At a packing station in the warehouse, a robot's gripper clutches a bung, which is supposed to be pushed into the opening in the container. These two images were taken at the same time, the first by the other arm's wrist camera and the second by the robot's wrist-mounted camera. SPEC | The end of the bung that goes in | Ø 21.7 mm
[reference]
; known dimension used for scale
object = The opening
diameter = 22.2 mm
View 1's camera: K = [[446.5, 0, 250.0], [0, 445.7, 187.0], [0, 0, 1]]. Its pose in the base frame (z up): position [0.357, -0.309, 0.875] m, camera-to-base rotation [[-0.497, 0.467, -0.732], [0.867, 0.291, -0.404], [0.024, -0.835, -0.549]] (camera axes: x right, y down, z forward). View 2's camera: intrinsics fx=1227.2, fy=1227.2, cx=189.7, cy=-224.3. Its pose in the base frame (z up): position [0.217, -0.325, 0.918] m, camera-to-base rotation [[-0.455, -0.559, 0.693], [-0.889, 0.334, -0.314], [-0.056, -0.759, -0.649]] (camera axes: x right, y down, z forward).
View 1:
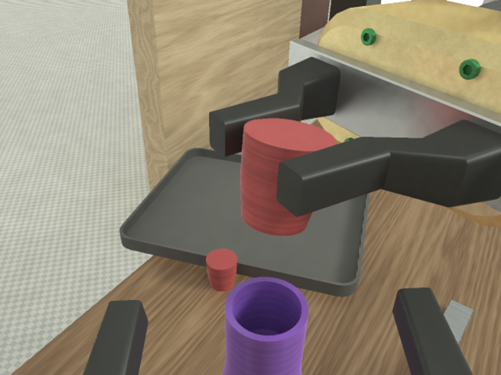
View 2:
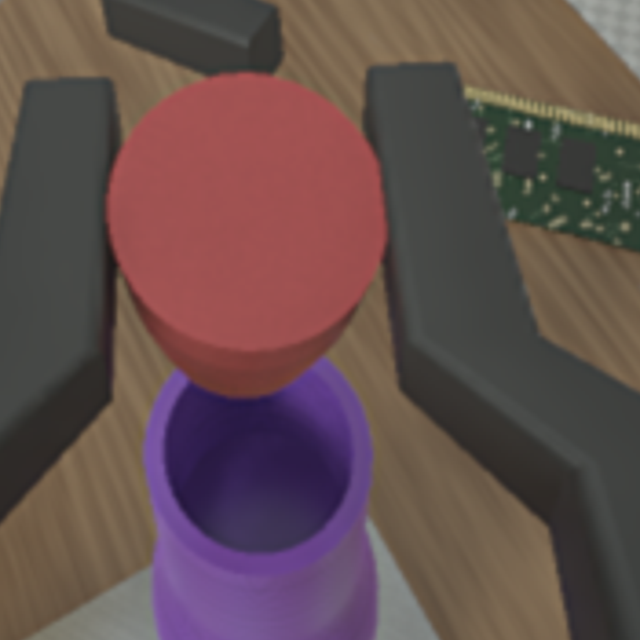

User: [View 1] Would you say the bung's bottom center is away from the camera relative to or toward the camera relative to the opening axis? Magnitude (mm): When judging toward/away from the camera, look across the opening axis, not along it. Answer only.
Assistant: Toward, 0.8 mm
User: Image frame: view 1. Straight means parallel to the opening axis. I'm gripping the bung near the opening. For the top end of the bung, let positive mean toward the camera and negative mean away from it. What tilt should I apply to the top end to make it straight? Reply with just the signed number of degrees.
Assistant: 8
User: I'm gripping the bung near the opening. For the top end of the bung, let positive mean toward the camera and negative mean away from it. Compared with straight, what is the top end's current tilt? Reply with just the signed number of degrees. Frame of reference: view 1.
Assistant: -8
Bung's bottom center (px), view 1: (274, 218)
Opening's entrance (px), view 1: (266, 306)
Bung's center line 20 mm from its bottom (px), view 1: (286, 149)
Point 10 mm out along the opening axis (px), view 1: (268, 284)
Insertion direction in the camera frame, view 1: [-0.02, 0.84, 0.55]
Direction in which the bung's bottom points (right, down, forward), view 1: [-0.14, 0.89, 0.43]
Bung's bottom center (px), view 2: (241, 297)
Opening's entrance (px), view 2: (257, 446)
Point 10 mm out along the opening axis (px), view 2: (256, 410)
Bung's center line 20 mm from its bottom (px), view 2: (246, 221)
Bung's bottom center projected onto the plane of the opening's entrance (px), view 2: (250, 446)
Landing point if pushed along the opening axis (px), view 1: (268, 308)
